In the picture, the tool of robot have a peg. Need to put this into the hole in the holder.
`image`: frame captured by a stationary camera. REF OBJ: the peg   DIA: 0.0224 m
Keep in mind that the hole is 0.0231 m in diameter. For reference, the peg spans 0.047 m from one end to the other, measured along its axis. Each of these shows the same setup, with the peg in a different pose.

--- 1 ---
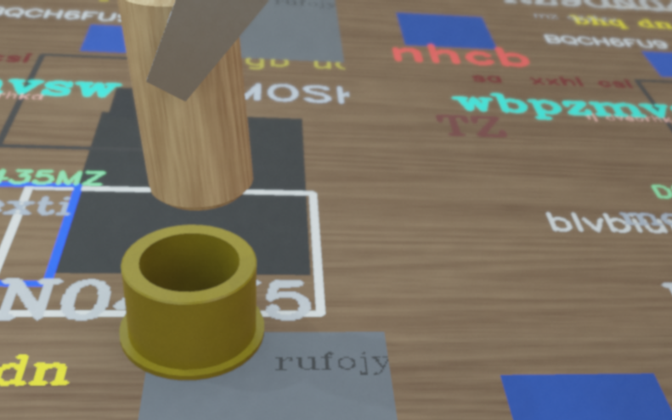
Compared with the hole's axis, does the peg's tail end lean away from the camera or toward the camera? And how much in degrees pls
Away, 2°
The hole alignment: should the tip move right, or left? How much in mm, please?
Left, 3.6 mm
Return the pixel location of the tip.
[202, 188]

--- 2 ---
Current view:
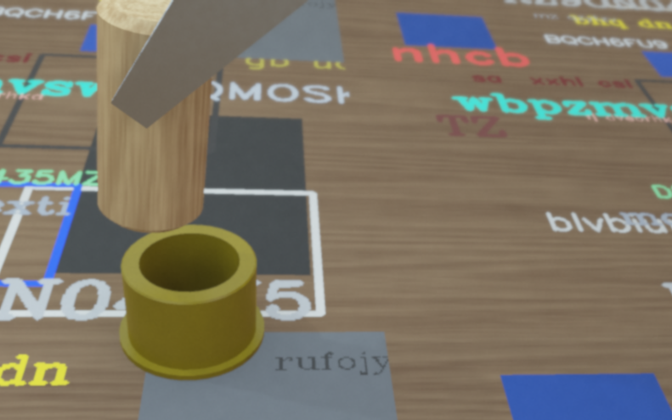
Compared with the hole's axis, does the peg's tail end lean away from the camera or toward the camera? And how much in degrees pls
Away, 1°
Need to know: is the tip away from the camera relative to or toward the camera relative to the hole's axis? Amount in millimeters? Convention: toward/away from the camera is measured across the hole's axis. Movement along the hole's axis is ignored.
Toward, 0.8 mm
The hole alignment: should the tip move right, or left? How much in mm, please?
Right, 7.8 mm
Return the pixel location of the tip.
[150, 209]

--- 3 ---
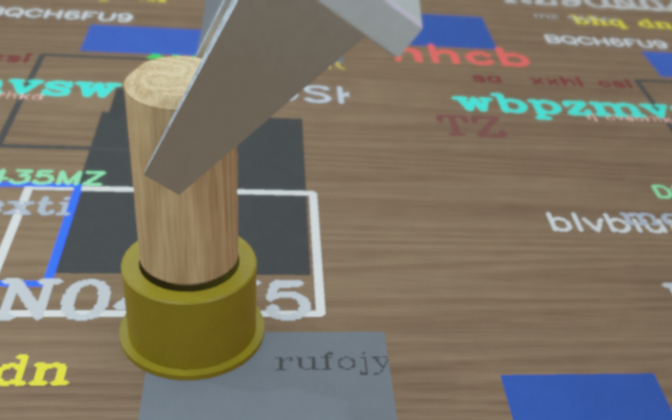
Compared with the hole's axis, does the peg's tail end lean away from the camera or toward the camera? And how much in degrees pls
0°
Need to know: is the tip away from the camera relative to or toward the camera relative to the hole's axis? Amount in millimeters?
0.0 mm
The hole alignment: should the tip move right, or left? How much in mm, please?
0.0 mm
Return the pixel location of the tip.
[189, 260]

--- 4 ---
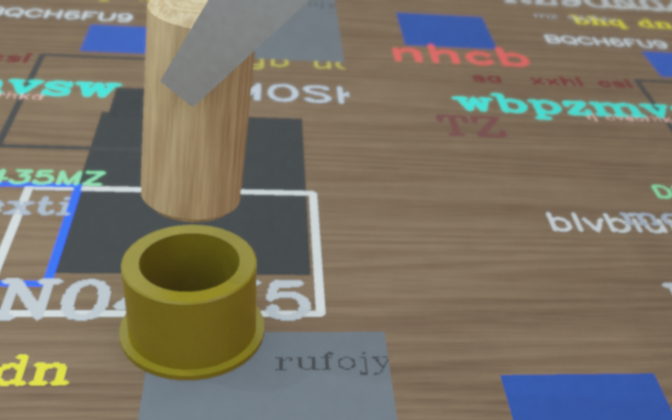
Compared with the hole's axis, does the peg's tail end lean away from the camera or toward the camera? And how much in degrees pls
Away, 3°
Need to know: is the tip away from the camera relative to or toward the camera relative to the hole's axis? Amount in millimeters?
Away, 6.6 mm
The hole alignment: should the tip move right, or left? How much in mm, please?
Left, 0.9 mm
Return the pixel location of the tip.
[190, 201]

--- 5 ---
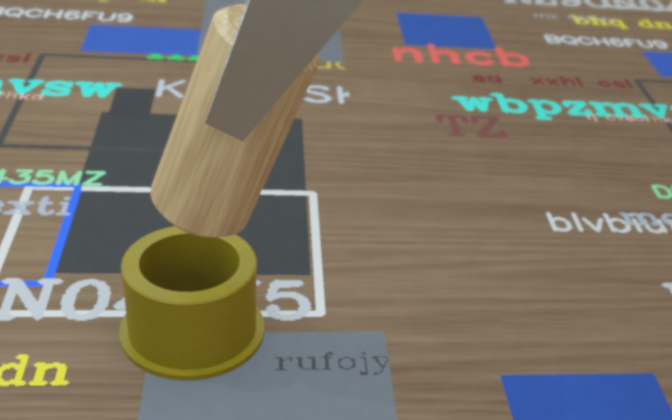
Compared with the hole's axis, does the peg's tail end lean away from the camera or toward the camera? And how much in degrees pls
Toward, 5°
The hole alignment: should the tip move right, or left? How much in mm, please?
Left, 2.3 mm
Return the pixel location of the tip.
[197, 210]

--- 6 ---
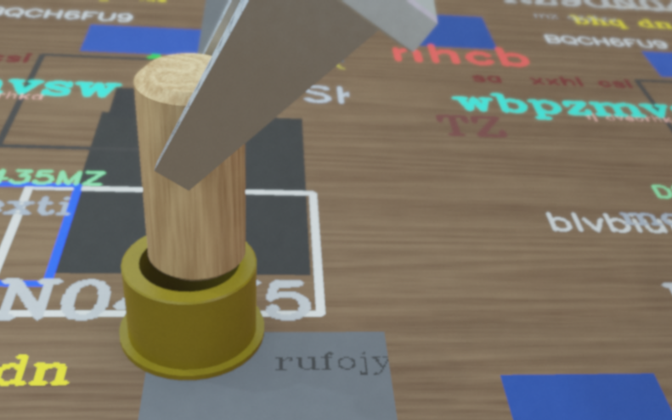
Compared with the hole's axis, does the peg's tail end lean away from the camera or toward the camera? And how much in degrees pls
0°
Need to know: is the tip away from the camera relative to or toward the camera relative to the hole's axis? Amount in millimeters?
Away, 1.5 mm
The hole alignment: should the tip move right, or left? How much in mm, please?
Left, 1.8 mm
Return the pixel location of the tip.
[197, 256]

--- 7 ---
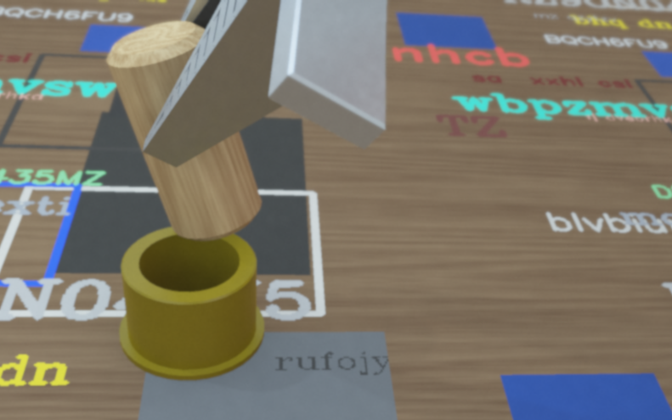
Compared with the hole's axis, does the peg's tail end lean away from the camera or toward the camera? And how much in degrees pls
Away, 6°
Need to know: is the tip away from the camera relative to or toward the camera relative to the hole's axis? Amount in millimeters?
Away, 12.8 mm
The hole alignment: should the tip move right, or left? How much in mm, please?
Left, 7.3 mm
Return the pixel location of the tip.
[219, 219]

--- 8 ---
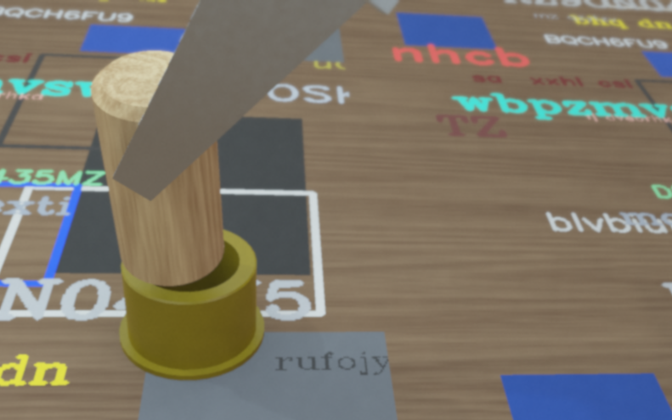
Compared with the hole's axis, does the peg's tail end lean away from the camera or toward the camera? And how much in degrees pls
Toward, 9°
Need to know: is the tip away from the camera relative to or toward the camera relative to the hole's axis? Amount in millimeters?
Toward, 6.1 mm
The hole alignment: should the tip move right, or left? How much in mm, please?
Right, 3.5 mm
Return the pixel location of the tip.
[173, 255]
